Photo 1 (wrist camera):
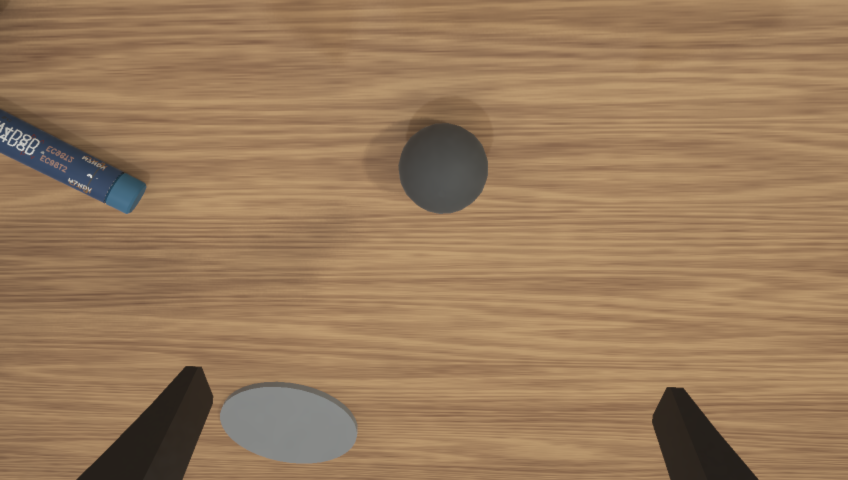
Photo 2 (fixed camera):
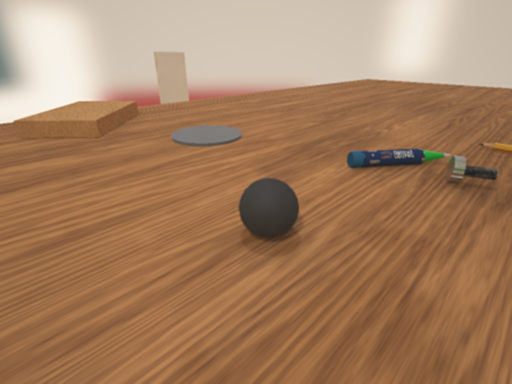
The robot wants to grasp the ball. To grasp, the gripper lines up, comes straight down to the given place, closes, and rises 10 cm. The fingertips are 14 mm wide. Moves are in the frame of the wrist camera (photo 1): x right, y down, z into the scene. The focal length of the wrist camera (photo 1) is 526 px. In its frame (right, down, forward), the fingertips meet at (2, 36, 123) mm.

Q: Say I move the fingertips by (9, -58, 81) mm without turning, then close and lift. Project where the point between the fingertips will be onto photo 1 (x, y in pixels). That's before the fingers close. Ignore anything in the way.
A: (450, 182)

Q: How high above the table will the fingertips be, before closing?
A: 32 mm

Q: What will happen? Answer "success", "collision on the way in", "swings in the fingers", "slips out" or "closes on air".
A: slips out
